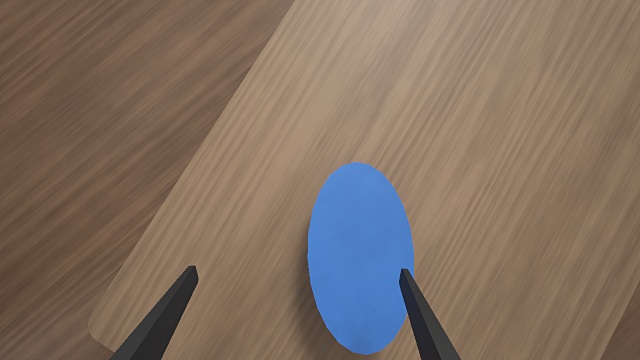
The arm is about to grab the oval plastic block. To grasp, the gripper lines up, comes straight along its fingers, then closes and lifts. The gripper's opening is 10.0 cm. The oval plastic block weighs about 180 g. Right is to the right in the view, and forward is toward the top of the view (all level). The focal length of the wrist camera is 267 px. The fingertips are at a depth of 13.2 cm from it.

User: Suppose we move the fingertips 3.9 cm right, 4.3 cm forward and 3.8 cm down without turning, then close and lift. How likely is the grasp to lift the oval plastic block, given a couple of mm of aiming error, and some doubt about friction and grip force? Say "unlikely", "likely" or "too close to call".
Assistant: too close to call
